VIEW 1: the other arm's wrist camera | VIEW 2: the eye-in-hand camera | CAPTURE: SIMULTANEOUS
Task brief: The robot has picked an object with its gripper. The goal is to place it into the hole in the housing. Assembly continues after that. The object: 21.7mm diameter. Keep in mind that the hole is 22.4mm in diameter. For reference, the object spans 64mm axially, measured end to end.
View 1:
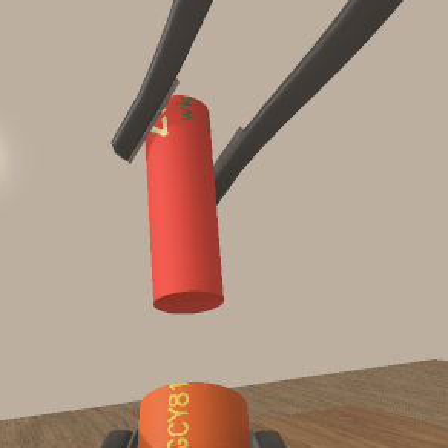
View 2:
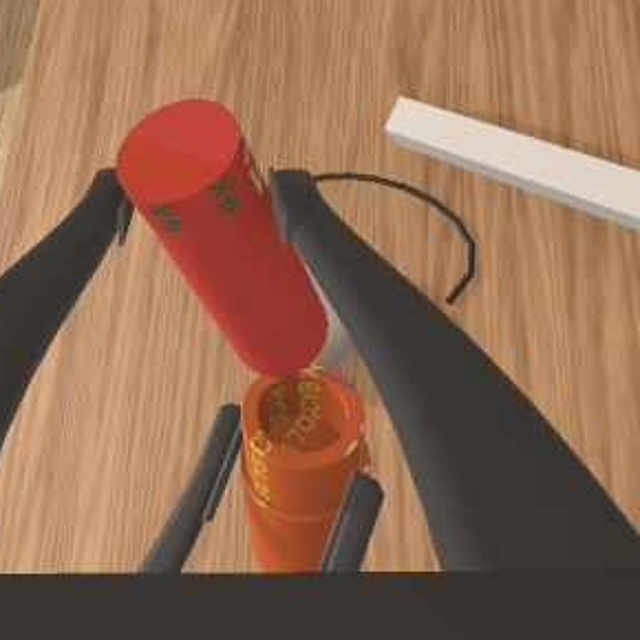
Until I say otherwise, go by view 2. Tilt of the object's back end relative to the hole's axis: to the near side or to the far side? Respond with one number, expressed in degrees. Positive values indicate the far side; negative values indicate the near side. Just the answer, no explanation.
-14
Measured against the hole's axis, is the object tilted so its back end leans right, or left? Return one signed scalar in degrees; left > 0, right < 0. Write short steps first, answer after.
Leading end at (279,328)
50 mm back along its center line: (204,197)
If it were straight, that would be at (267,144)
The difference has a component of 62.8 px left
At about 5.49 px/mm, that's 62.8 / 5.49 = 11.4 mm
Its back end leans asin(11.4 / 50) = 13° that way, so its leading end points right
Final answer: 13
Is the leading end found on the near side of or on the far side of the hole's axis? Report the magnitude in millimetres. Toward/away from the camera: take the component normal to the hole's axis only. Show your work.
View 2: leading end at (279,328), hole at (302,410)
View 1: leading end at (188,303), hole at (193,407)
Let g be the gap along the axis, d the offset away from view 2's camera, and s the offset to the right in view 2
s ≈ -4.0 mm
In view 2 it looks 16.7 mm out along the axis: 0.59 g + 0.81 d + 0.01 s = 16.7
In view 1 it looks 31.8 mm out along the axis: 0.9 g - 0.37 d - 0.24 s = 31.8
Solving: g = 32.9 mm, d = -3.3 mm
Final answer: near side, 3.3 mm
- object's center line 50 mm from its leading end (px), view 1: (179,156)
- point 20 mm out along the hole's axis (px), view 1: (194,347)
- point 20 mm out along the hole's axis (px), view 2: (299,356)
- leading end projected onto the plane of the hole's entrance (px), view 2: (286,422)
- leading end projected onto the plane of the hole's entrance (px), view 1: (187,399)
